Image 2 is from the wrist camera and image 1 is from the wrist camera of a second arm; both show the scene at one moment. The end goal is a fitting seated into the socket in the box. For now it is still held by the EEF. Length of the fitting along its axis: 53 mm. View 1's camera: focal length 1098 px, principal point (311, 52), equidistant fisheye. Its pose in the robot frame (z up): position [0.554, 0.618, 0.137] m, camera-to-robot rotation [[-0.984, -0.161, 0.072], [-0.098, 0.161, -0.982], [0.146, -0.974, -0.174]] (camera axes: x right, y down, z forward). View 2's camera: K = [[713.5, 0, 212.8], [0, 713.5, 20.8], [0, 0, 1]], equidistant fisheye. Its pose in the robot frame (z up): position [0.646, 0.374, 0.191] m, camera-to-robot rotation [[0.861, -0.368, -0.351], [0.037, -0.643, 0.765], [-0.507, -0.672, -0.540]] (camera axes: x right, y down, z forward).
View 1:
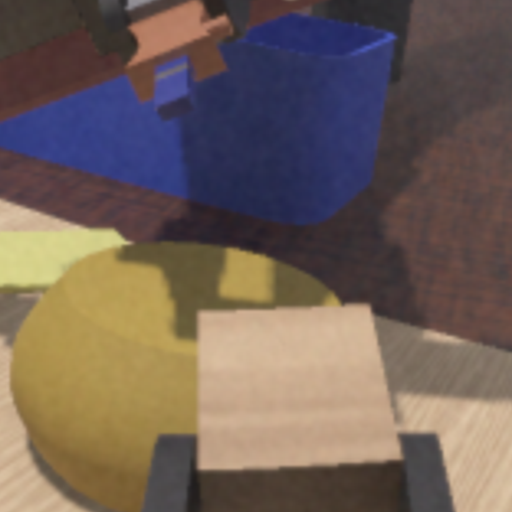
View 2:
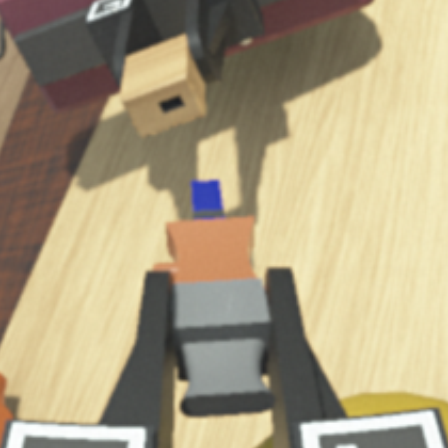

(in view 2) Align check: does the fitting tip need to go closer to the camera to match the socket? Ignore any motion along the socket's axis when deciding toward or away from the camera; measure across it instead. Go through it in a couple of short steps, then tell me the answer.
View 2: tip at (205, 185), socket at (171, 104)
View 1: tip at (175, 108), socket at (262, 349)
Let g be the gap along the axis, d the offset away from view 2's camera, and s the offset to the right in view 2
s ≈ 7.5 mm
In view 2 it looks 15.9 mm out along the axis: 0.5 g + 0.87 d - 0.03 s = 15.9
In view 1 it looks 37.5 mm out along the axis: 0.63 g - 0.72 d - 0.28 s = 37.5
Solving: g = 50.7 mm, d = -10.6 mm
Answer: no
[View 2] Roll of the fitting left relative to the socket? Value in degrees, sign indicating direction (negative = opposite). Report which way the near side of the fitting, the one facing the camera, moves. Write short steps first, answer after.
Across its tip, its midline runs from (191, 186) to (220, 185)
Matched to the socket, that would run from (192, 190) to (219, 181)
So it's rolled about 21° right
Answer: -21
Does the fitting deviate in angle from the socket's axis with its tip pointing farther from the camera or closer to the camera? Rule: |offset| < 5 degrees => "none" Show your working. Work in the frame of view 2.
Tip at (205, 185)
50 mm back along its center line: (225, 388)
If it were straight, that would be at (215, 390)
The difference has a component of 1.9 px closer to the camera
At about 4.14 px/mm, that's 1.9 / 4.14 = 0.5 mm
Its tail end leans asin(0.5 / 50) = 1° that way, so its tip points farther from the camera
Answer: none
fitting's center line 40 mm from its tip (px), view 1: (175, 14)
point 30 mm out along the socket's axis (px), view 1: (252, 215)
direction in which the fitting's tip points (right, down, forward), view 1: [0.11, 0.39, -0.91]
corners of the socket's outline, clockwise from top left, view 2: (158, 102), (179, 94), (185, 105), (163, 113)
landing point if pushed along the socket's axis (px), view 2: (200, 68)
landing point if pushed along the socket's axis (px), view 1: (162, 306)
